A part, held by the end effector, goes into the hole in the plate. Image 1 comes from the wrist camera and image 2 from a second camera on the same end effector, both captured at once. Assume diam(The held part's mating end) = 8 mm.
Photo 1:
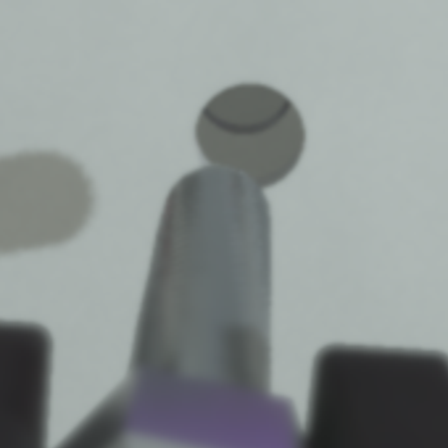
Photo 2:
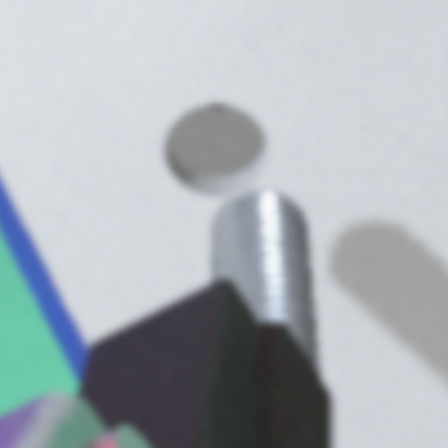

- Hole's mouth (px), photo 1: [249, 137]
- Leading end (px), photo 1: [216, 215]
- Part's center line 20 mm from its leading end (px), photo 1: [205, 316]
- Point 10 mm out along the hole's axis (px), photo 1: [252, 174]
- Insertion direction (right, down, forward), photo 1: [0.02, -0.35, 0.94]
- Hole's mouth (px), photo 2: [216, 150]
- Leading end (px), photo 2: [259, 230]
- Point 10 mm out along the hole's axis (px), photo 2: [213, 209]
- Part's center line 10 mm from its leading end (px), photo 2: [262, 302]
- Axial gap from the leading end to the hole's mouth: 11.9 mm
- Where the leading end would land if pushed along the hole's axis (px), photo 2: [259, 158]
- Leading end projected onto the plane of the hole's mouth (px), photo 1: [215, 168]

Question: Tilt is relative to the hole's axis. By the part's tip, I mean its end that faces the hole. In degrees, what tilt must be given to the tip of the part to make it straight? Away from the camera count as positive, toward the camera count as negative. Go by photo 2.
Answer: +2°

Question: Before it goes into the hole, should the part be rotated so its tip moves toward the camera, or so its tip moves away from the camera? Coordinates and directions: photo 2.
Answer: It should be rotated so its tip moves away from the camera.

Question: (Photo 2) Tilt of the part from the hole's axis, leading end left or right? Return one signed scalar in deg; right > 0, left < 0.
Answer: -1

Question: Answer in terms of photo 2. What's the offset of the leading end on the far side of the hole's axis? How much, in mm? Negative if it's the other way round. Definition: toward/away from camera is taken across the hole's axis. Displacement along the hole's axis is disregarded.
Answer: 0.7

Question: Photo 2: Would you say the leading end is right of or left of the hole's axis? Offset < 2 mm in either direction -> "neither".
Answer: Right

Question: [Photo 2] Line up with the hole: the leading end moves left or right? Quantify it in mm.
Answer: 3.6 mm left

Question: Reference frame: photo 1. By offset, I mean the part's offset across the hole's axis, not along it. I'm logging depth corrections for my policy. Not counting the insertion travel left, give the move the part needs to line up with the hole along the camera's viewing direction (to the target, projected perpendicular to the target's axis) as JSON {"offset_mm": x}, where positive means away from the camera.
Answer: {"offset_mm": -2.4}
